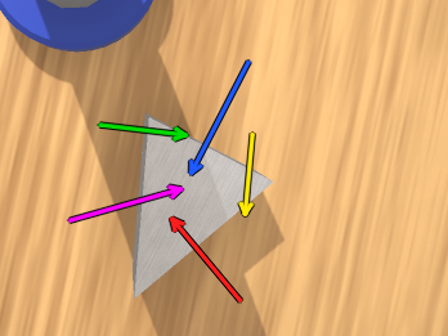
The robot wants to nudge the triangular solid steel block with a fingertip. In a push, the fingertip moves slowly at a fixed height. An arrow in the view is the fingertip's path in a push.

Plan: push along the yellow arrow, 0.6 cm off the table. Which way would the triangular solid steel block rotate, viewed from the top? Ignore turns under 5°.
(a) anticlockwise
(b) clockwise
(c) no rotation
b
